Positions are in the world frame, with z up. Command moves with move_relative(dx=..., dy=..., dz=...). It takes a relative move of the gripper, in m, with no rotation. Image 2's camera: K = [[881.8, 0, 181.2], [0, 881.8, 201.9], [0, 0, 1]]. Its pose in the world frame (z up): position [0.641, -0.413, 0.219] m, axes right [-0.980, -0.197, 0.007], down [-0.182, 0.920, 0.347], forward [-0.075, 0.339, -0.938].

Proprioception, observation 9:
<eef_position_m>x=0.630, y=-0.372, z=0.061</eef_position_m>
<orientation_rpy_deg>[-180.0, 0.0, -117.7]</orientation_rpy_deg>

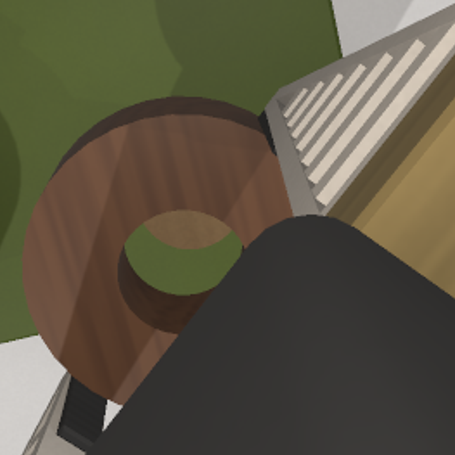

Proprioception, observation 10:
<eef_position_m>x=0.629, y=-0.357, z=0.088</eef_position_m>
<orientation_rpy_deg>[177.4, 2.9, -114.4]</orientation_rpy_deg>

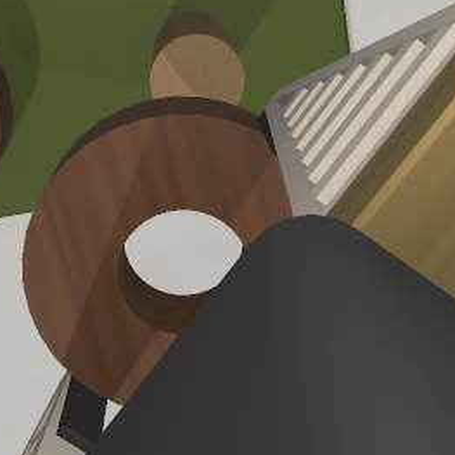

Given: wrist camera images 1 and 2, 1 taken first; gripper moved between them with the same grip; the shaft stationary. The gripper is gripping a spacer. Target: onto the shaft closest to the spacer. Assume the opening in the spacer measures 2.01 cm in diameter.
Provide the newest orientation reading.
[177.4, 2.9, -114.4]
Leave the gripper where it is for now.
move_relative(dx=0.000, dy=0.000, dz=0.000)
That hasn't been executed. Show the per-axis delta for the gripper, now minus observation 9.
x=-0.001, y=0.015, z=0.027
